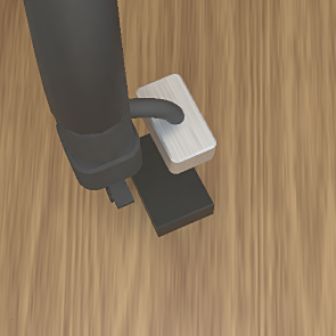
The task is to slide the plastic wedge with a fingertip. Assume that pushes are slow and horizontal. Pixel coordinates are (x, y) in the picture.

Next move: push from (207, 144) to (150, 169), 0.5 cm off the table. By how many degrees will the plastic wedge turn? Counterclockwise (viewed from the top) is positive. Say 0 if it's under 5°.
37
